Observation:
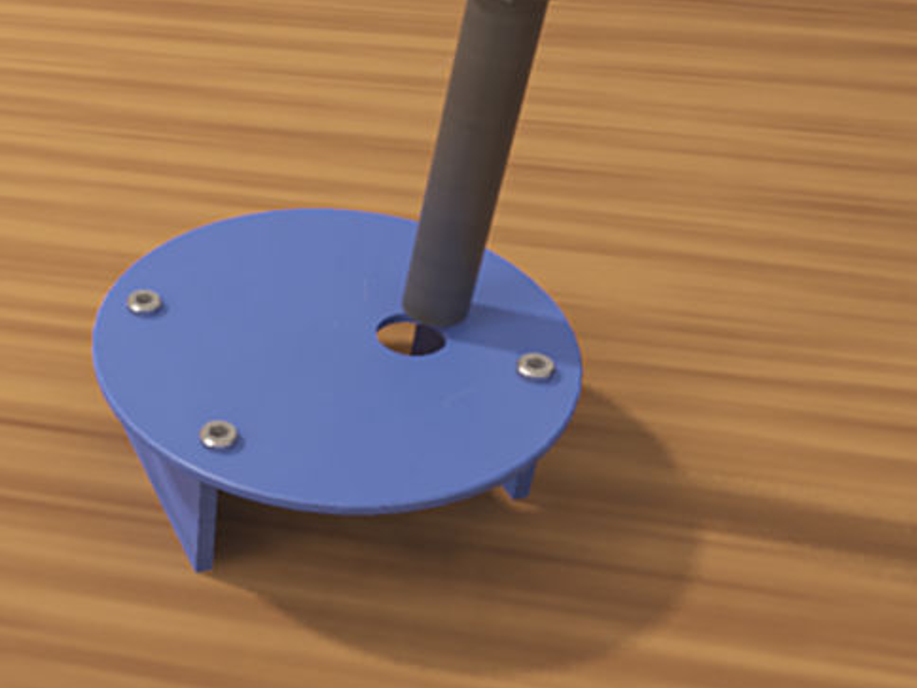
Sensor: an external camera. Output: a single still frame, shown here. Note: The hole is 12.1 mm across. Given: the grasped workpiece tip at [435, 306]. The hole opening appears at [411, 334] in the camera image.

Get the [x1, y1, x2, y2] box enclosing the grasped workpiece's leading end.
[401, 286, 469, 327]
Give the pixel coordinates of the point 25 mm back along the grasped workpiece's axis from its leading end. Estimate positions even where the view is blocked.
[464, 181]
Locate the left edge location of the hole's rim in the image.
[376, 329]
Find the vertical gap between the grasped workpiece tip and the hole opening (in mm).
2 mm
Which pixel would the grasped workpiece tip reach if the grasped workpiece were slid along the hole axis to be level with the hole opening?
[433, 315]
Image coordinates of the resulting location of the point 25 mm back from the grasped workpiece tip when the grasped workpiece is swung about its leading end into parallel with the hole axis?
[457, 179]
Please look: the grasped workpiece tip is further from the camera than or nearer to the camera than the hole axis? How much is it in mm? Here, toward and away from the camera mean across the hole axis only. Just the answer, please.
Further, 6 mm
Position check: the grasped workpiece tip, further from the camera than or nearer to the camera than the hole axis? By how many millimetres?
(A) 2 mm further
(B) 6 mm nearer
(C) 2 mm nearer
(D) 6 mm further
D
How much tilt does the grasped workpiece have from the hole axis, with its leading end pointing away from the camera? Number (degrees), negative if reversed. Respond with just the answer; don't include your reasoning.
+1
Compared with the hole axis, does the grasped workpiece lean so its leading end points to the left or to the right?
Left
